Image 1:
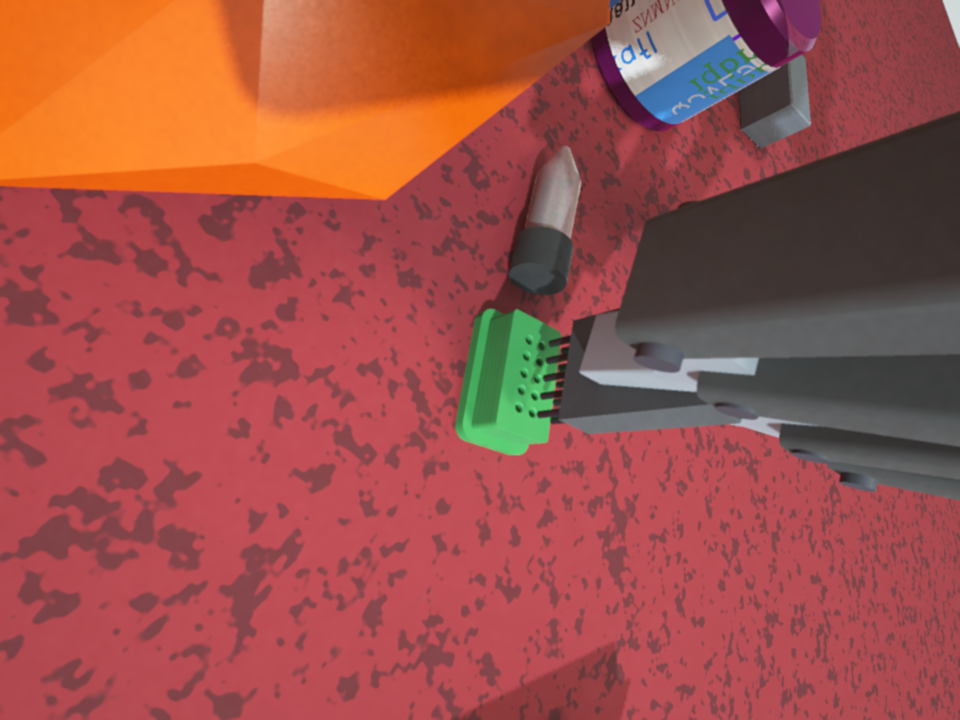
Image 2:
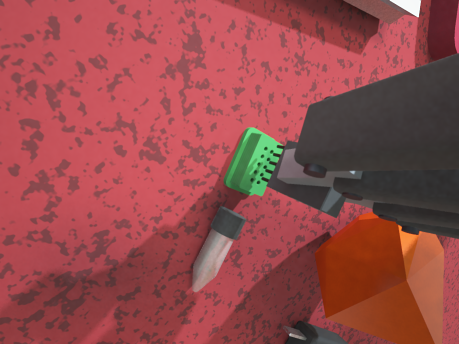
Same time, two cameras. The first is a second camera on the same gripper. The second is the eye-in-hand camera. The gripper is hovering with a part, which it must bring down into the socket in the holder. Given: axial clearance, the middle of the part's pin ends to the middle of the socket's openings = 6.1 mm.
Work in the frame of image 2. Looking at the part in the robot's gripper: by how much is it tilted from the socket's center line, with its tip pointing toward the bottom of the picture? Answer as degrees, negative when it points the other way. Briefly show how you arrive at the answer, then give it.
Tip at (273, 164)
10 mm back along its center line: (289, 169)
If it were straight, that would be at (290, 169)
The difference has a component of 0.0 px toward the top of the picture
At about 2.75 px/mm, that's 0.0 / 2.75 = 0.0 mm
Its rear end leans asin(0.0 / 10) = 0° that way
Answer: 0
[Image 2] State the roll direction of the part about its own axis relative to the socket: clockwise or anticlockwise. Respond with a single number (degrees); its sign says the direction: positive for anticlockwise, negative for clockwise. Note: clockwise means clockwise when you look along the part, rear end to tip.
-2
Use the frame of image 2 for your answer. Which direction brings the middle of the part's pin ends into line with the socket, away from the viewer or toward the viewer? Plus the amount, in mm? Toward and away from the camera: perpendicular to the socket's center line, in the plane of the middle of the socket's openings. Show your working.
Image 2: tip at (273, 164), socket at (262, 166)
Image 1: tip at (551, 381), socket at (531, 375)
Let g be the gap along the axis, d the offset away from image 2's camera, and s the offset downward in image 2
s ≈ -2.1 mm
In image 2 it looks 3.9 mm out along the axis: 0.61 g + 0.79 d + 0.01 s = 3.9
In image 1 it looks 3.5 mm out along the axis: 0.7 g - 0.67 d + 0.26 s = 3.5
Solving: g = 6.1 mm, d = 0.3 mm
Answer: toward, 0.3 mm
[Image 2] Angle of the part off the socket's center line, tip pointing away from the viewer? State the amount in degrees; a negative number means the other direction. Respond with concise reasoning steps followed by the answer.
If it were straight, the part would be seen about 40° from end-on
It's seen about 38° from end-on
Its rear end leans 40 - 38 = 2° toward the viewer, so its tip points away from the viewer
Answer: +2
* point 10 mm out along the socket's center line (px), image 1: (568, 367)
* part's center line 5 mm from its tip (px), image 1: (572, 378)
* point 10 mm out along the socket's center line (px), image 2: (277, 171)
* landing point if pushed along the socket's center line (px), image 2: (264, 161)
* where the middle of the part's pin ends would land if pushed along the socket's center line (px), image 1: (529, 386)
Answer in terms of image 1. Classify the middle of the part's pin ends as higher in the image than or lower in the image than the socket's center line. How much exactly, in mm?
lower, 1.9 mm
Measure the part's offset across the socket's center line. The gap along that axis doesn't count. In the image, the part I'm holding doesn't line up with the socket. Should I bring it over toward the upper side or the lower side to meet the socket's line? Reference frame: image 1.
upper
